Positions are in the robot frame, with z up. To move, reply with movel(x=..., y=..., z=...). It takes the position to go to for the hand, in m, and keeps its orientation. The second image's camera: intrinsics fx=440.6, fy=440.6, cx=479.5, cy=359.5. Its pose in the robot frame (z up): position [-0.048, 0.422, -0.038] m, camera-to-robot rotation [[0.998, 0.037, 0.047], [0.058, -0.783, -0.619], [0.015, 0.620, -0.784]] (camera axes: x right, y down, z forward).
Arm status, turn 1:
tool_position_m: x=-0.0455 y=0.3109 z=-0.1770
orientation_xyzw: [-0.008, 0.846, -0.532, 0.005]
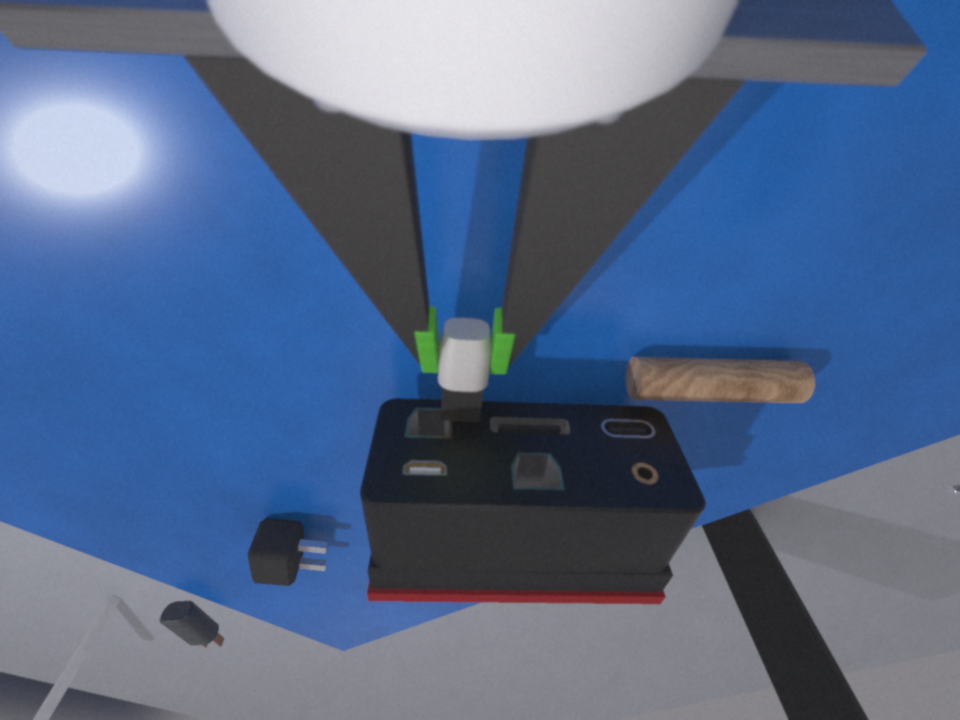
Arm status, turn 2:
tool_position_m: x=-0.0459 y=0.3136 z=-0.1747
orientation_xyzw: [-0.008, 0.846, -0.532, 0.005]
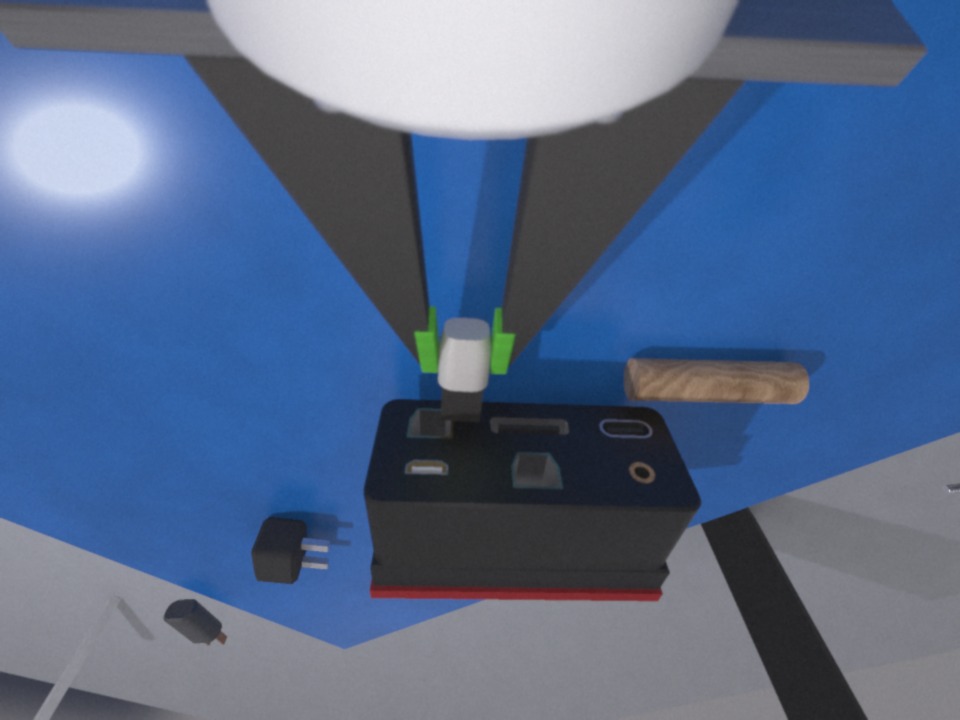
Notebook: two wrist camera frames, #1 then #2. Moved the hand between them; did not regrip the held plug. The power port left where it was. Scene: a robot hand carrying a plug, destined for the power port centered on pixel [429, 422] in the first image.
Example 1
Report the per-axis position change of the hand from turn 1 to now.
x=-0.0004 y=0.0027 z=0.0023

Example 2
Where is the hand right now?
x=-0.0459 y=0.3136 z=-0.1747
